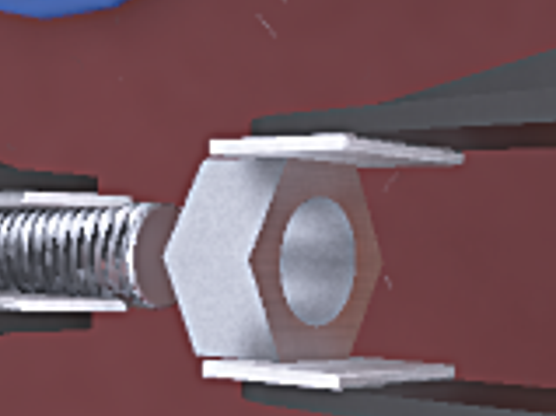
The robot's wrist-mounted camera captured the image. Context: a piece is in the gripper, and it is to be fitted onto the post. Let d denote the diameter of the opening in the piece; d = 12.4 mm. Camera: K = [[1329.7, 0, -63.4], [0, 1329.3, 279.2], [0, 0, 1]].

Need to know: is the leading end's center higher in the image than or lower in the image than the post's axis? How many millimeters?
0.0 mm

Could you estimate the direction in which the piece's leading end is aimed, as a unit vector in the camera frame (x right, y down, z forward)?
[-0.64, -0.04, 0.76]

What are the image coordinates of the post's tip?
(166, 256)

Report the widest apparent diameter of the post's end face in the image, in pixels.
106 px

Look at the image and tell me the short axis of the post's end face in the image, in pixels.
69 px

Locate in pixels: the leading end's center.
(232, 258)

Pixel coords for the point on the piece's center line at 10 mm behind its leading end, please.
(317, 261)

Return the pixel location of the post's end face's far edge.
(200, 257)

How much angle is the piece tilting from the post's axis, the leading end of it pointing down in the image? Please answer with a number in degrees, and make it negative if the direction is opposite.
0

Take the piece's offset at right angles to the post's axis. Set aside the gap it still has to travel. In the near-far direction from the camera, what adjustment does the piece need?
Move it farther from the camera.

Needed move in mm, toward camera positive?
-1.5 mm

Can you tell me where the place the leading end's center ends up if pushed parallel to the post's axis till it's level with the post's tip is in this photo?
(157, 255)

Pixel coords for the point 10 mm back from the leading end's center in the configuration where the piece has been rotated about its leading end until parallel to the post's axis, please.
(317, 261)

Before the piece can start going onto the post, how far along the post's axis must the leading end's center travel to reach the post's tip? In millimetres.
9.9 mm
